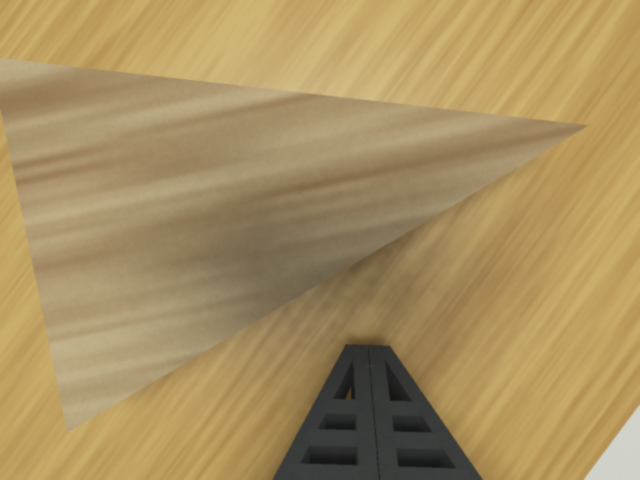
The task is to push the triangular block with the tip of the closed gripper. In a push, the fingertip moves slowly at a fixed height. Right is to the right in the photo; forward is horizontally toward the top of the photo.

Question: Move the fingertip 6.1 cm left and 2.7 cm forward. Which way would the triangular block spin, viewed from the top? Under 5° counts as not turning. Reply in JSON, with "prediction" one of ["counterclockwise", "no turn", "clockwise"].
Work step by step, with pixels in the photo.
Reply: The push goes from (366, 357) to (90, 233).
In the photo, it goes mostly left.
The center of mass is at (227, 209). Projected to the push's height, it's at (232, 211).
The push's line passes below the center of mass.
Pushing left, below the center of mass, turns it clockwise.
Answer: {"prediction": "clockwise"}
